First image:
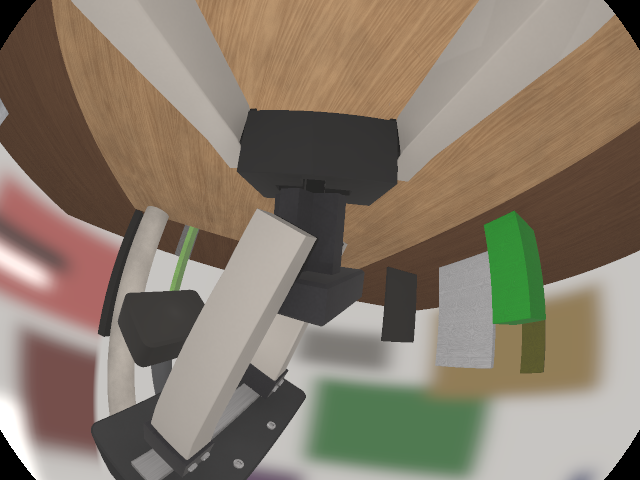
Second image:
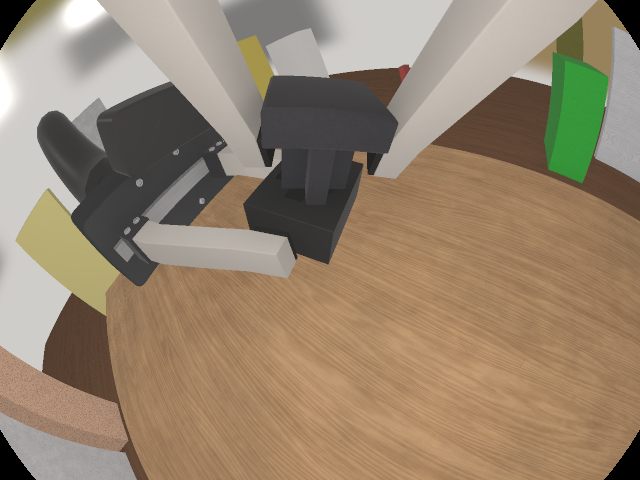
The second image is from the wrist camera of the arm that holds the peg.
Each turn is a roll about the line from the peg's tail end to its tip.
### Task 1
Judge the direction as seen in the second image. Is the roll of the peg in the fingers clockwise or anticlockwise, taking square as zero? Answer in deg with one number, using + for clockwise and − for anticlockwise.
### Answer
-10

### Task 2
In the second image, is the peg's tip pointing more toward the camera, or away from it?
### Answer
Away

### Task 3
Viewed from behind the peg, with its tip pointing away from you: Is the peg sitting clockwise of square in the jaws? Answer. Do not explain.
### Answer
No
